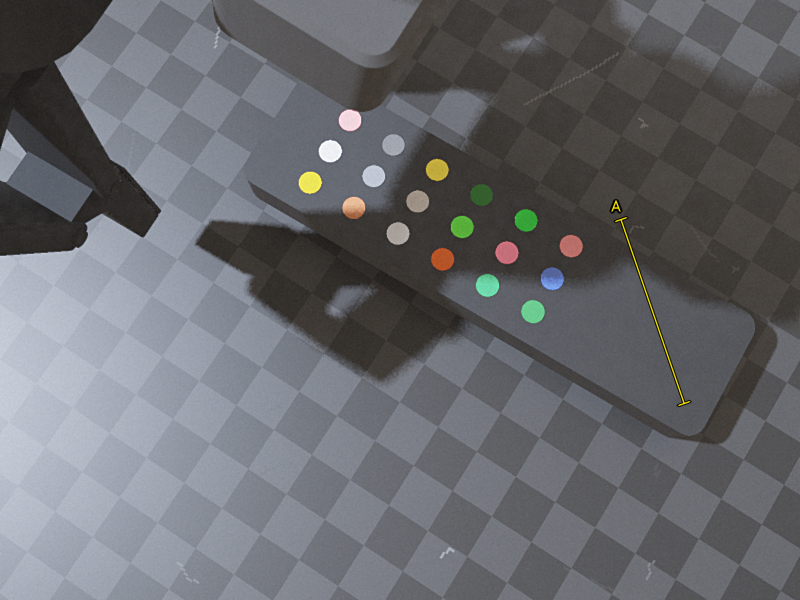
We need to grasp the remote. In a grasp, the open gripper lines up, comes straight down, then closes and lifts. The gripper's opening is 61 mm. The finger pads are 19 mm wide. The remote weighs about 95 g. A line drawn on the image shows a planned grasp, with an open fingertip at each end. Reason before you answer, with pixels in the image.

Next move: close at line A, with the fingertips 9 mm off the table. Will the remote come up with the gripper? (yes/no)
Open fingertips: (621, 219) and (684, 403)
Way in: a finger hits the remote at (663, 412).
Answer: no
